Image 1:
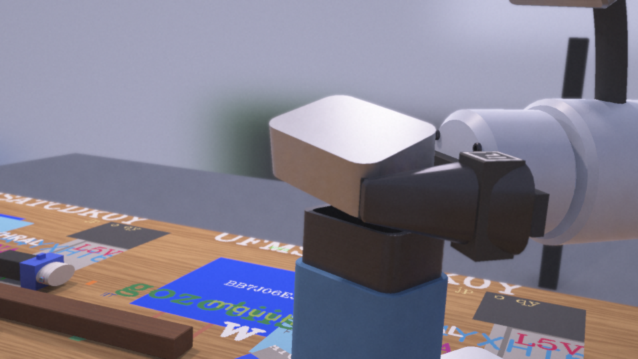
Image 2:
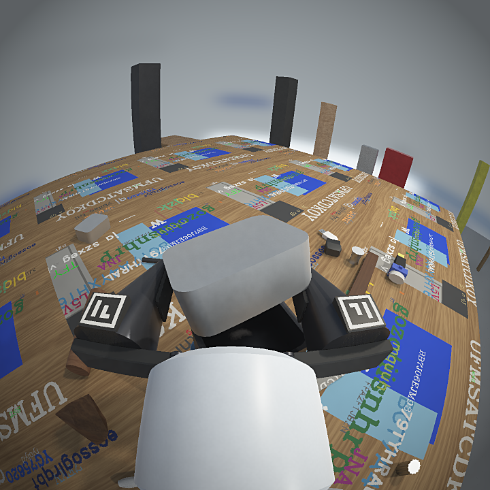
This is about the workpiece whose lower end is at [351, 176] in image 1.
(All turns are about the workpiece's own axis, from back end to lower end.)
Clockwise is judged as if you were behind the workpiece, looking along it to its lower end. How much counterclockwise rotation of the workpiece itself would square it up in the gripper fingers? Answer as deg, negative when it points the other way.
-23
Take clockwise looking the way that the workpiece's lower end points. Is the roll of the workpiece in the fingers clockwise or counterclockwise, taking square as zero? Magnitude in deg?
counterclockwise, 23°
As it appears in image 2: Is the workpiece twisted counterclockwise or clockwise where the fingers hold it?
counterclockwise
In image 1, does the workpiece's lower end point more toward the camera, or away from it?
away
